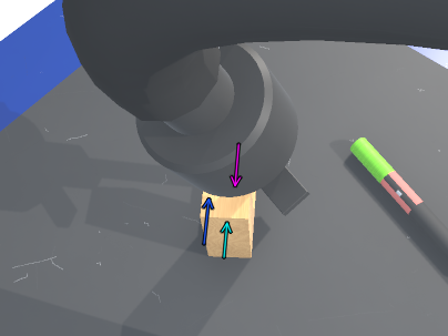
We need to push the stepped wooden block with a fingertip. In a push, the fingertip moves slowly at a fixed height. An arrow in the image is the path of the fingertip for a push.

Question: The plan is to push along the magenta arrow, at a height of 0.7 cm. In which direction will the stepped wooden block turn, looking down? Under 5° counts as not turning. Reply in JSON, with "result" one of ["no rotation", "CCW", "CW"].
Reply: {"result": "no rotation"}
